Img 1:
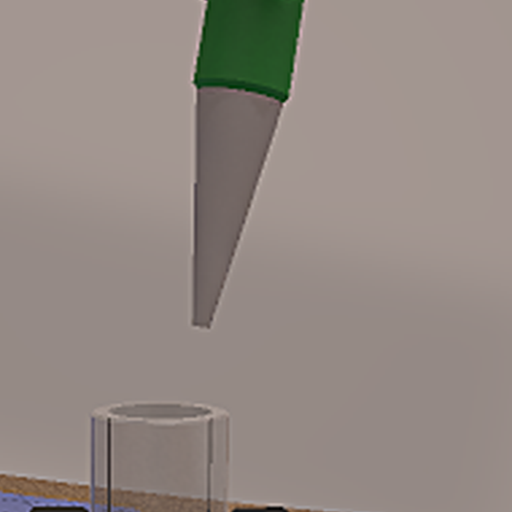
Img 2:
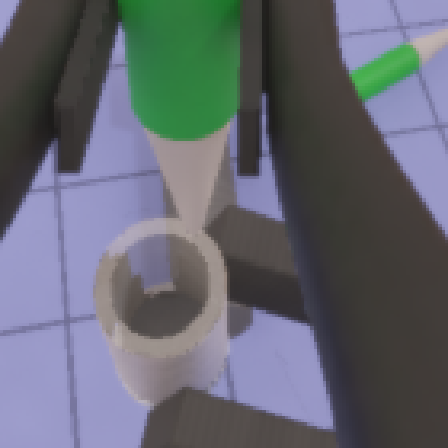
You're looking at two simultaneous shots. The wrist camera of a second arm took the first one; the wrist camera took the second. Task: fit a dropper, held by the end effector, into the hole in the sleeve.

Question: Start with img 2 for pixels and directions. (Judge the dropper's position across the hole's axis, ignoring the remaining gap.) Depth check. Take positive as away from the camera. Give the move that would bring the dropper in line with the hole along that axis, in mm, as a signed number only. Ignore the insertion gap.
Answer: -3
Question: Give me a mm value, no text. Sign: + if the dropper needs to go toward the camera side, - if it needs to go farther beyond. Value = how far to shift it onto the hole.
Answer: 3
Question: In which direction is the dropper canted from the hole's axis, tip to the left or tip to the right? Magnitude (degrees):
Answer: 1 degree left
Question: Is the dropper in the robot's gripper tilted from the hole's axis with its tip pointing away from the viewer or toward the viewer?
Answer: Toward
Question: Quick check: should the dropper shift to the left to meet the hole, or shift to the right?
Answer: It should shift to the left.
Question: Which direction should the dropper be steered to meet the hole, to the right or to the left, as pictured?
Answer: It should be steered to the left.
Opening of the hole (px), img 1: (160, 411)
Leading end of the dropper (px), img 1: (200, 326)
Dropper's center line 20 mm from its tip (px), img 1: (228, 165)
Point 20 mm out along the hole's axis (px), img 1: (161, 251)
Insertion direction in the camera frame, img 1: [-0.01, 1.00, -0.02]
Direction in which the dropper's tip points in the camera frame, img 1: [-0.17, 0.98, -0.06]
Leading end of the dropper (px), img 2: (193, 226)
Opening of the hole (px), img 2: (160, 284)
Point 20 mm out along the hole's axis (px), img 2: (151, 235)
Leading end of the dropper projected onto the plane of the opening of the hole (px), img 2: (196, 253)
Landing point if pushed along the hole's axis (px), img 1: (199, 415)
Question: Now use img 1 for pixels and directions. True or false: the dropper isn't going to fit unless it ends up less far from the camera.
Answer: False
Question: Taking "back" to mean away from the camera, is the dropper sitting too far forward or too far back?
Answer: too far forward
